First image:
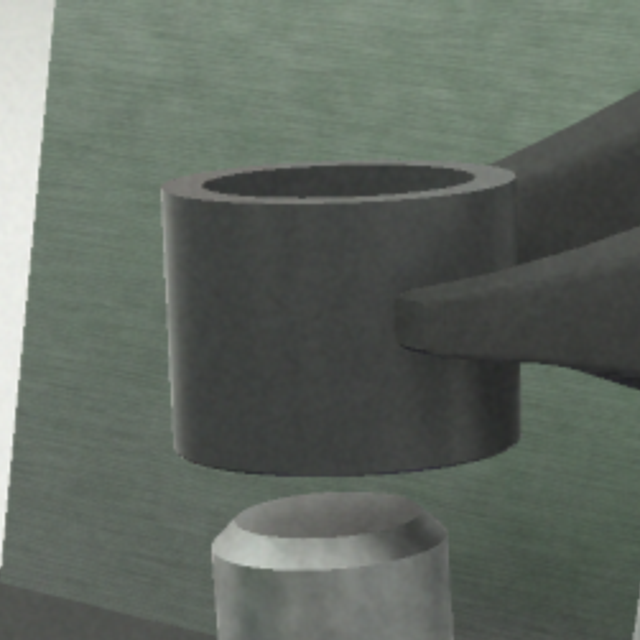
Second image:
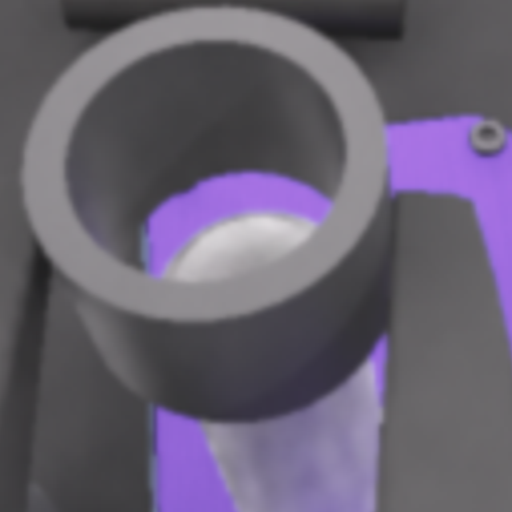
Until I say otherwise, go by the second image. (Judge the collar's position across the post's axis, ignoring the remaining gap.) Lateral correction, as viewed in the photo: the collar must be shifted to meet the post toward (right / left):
Right
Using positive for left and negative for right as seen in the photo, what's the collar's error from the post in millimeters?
+1 mm
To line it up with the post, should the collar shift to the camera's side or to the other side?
the other side
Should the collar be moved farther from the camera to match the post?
Yes
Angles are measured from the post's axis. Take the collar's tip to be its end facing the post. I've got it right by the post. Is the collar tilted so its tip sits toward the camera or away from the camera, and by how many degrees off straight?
Tip away from the camera, 3°
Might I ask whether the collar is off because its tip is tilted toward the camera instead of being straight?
No
